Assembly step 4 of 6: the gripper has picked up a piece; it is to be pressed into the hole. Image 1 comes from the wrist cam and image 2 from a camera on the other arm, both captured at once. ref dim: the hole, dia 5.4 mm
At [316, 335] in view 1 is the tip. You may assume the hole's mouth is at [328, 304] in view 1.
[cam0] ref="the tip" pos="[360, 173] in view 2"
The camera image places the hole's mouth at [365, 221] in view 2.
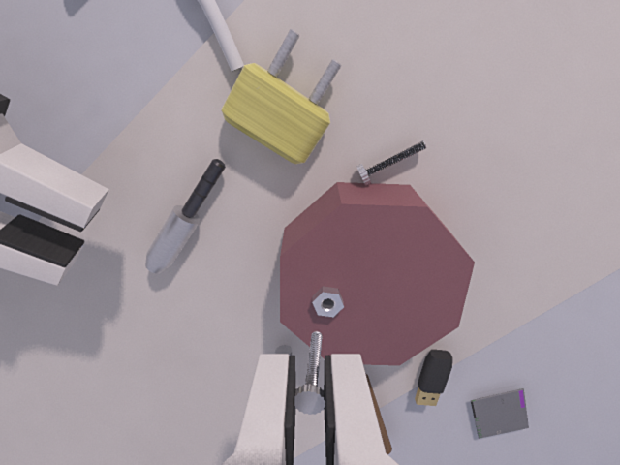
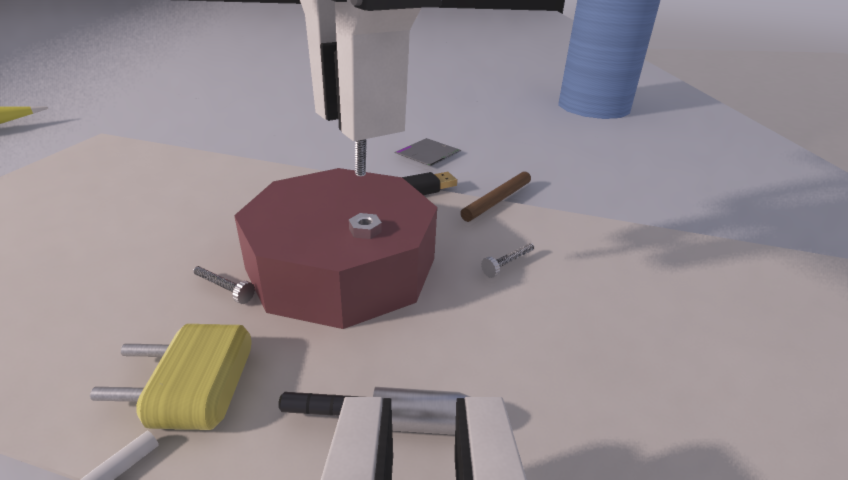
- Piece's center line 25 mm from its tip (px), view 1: [310, 389]
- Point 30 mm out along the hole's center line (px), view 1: [331, 354]
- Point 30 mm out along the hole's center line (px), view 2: [362, 152]
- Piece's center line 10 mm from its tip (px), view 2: [360, 149]
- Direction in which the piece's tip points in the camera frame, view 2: [-0.09, 0.79, 0.61]
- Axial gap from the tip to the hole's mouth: 24.4 mm
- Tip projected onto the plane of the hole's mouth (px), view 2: [362, 229]
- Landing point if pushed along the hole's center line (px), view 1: [315, 297]
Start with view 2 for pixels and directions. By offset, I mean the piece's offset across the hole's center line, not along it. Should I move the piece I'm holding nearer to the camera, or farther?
I should move it farther.
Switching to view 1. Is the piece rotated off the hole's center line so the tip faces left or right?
Right
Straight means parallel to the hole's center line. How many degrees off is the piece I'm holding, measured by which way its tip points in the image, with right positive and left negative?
5°
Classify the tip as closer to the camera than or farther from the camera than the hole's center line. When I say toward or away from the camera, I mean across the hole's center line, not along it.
Closer
